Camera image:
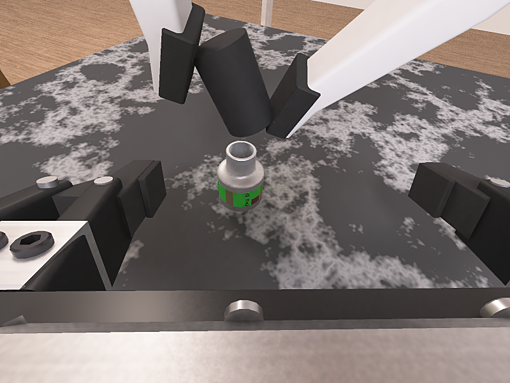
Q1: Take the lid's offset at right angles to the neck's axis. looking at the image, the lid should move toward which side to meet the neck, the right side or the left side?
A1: the left side
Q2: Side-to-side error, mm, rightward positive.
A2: 3.7 mm
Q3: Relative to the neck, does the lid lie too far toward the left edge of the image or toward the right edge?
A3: It lies too far toward the right edge.
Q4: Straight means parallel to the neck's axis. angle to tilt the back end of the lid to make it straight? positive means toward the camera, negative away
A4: +3°
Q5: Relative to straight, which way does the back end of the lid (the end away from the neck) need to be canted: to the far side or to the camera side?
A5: Camera side
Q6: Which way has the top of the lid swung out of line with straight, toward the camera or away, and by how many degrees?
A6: Away from the camera, 3°
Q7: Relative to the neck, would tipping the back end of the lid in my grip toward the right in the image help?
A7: Yes
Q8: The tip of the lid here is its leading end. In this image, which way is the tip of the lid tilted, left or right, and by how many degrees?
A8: Right, 24 degrees
